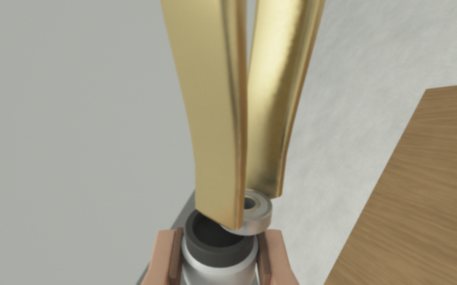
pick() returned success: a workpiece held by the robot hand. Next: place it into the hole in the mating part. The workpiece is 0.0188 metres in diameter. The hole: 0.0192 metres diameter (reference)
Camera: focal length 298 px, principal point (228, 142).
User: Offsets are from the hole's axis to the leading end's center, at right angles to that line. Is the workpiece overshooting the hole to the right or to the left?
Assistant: right

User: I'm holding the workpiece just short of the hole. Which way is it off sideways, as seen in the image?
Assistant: Right.

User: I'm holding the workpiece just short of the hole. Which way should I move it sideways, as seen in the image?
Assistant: Left.

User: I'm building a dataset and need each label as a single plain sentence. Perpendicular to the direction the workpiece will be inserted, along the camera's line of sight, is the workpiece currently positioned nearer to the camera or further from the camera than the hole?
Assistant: It is positioned further from the camera.

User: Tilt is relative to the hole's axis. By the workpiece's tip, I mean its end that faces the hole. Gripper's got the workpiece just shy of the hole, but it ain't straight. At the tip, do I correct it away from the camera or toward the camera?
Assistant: Away

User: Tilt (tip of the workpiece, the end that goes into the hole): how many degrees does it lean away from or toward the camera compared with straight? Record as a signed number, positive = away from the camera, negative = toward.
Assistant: -7.1°

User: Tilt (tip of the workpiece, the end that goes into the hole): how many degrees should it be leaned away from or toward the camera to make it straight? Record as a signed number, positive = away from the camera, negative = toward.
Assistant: 7.1°
